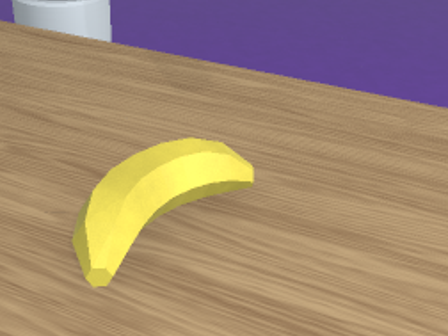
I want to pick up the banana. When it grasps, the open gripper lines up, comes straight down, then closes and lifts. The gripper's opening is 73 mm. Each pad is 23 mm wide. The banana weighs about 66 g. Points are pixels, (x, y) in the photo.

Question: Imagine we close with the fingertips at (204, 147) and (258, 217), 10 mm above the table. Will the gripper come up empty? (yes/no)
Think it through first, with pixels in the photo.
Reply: Way in: clear.
The fingers overlap it by 17 mm from their tips.
Width at the pads: 31 mm
Once gripped, the pads press on it about 10° from head-on.
Weight: about 66 g
Center of mass: (155, 191), 45 mm horizontally from the middle of where it's gripped
The pads can hold that.
Answer: no
